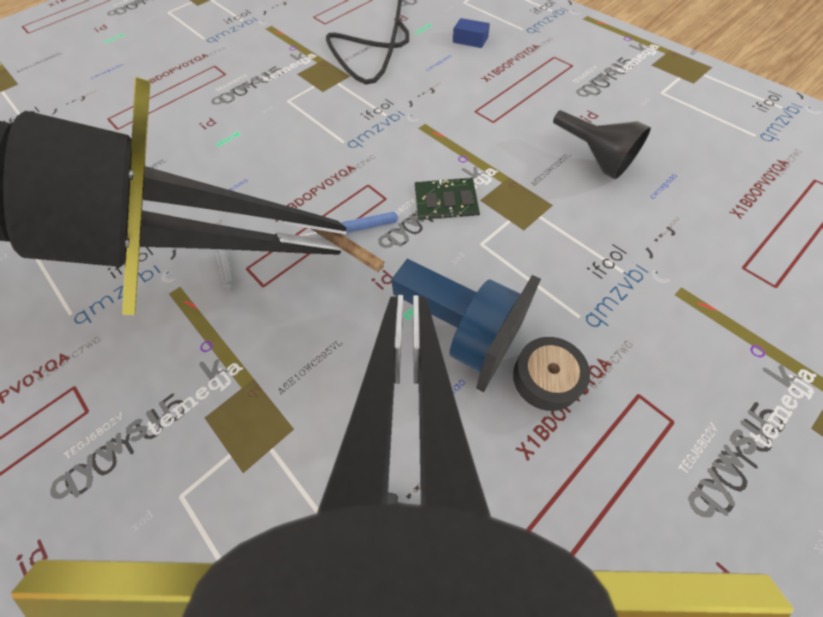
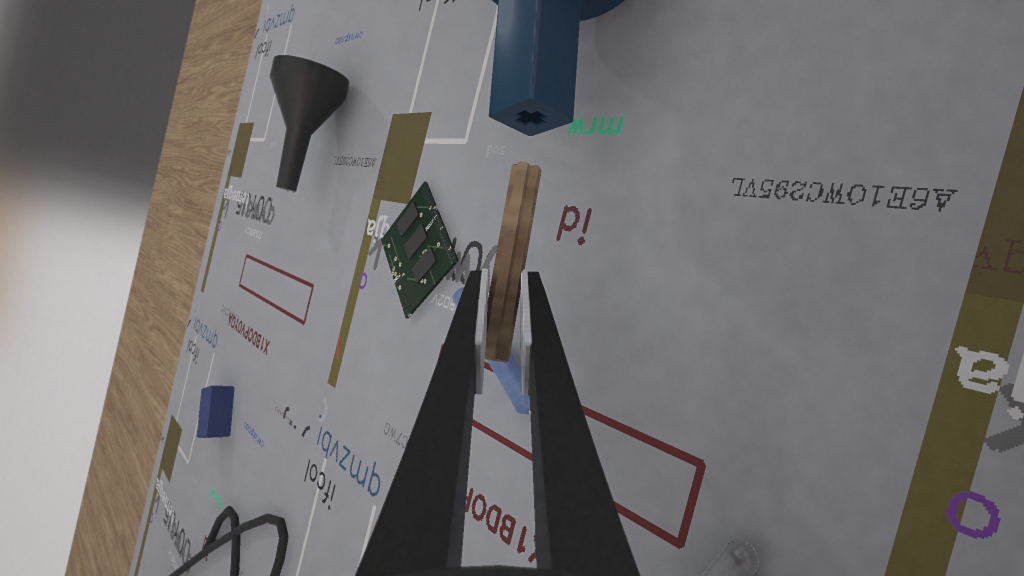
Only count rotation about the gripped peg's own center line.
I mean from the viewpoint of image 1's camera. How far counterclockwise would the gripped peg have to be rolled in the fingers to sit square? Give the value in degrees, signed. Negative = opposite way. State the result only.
19
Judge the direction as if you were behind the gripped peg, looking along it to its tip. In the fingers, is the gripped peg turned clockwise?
no
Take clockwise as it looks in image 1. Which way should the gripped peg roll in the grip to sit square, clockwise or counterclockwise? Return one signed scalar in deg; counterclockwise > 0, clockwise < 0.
19
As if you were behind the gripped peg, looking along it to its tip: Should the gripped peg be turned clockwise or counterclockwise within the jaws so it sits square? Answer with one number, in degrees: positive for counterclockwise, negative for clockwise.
-19
